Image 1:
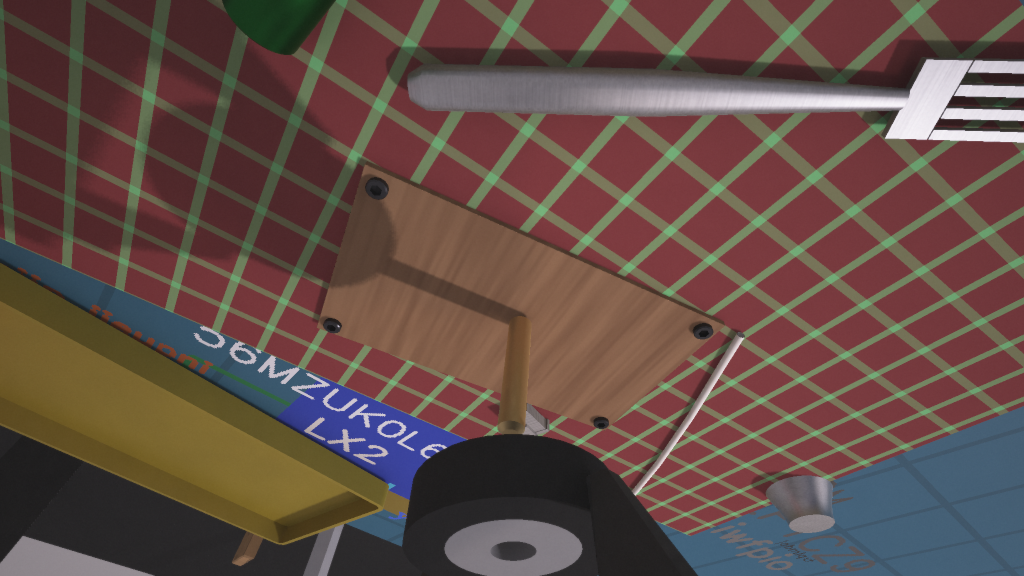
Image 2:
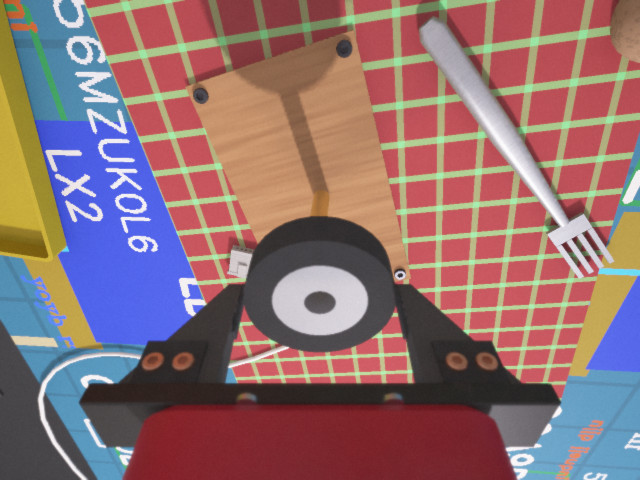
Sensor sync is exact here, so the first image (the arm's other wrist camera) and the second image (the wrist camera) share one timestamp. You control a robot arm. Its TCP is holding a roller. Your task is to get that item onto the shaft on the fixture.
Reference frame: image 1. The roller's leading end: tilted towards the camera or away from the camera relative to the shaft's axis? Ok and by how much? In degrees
1° away
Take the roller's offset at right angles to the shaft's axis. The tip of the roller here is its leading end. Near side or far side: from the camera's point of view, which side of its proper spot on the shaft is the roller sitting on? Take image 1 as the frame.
Near side
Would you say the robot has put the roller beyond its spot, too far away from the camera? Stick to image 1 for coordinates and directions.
No
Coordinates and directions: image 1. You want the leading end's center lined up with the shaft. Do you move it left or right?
Left
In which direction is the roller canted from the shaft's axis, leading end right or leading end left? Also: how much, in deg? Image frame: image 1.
4° left
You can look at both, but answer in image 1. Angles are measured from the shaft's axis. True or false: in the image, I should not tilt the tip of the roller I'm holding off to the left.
True
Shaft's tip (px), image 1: (510, 433)
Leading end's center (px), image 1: (513, 489)
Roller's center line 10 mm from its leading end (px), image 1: (513, 529)
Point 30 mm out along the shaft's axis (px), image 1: (501, 541)
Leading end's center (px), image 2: (319, 274)
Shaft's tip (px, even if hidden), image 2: (314, 247)
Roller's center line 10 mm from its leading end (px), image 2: (319, 292)
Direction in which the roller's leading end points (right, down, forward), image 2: [0.00, -0.58, 0.82]
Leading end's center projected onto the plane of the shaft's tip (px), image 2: (322, 246)
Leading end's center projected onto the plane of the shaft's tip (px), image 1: (517, 429)
